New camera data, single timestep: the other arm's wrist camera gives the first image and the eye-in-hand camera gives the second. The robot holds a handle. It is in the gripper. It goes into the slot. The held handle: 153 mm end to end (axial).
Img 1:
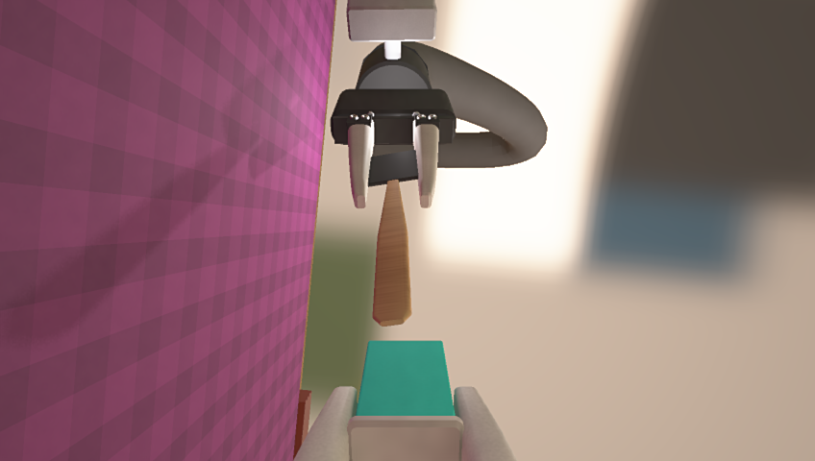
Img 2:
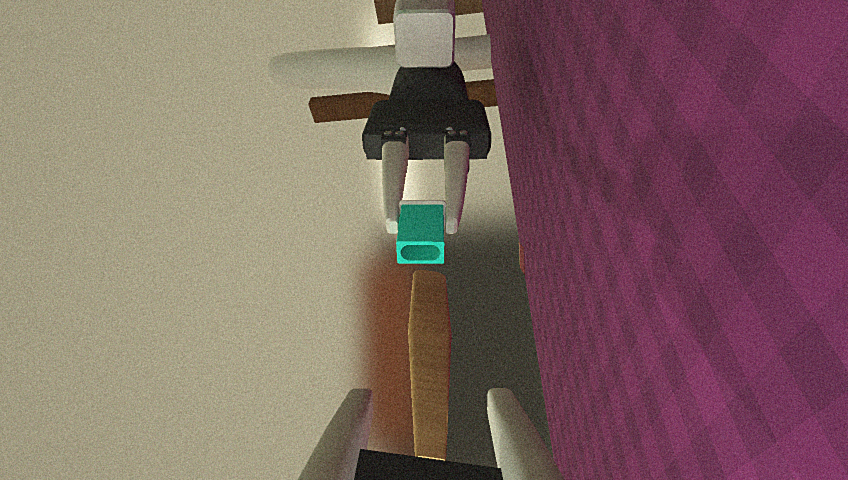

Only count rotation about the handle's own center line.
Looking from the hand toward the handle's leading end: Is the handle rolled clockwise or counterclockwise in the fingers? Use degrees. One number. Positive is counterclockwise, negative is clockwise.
-9
